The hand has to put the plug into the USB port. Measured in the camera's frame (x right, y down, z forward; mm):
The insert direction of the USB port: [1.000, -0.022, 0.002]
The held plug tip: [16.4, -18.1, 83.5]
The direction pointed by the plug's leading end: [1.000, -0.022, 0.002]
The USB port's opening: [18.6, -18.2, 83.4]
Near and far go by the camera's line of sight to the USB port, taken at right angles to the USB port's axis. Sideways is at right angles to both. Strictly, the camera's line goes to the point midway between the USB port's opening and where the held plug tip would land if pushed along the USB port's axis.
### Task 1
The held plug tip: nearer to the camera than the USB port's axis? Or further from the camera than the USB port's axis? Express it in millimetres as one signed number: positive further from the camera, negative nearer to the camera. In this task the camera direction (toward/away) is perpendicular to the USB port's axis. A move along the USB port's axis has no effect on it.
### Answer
0

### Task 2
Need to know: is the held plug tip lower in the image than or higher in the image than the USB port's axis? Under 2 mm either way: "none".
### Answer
none

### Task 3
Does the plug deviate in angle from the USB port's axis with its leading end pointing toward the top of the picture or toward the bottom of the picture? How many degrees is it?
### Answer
0 deg
